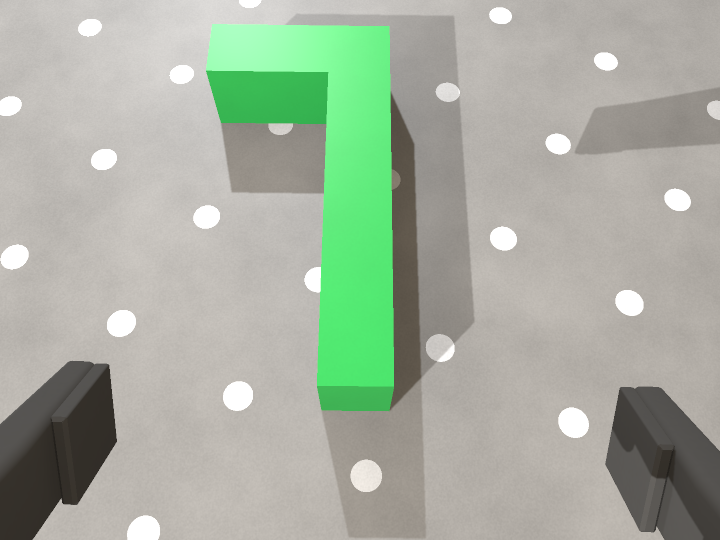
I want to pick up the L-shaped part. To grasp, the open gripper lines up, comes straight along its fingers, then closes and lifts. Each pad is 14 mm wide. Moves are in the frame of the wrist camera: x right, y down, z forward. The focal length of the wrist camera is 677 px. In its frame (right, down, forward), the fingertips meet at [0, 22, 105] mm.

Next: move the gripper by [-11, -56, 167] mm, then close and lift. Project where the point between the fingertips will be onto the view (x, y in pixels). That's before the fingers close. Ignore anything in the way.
[332, 185]

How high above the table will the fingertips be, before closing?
8 mm

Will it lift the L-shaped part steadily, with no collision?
Yes
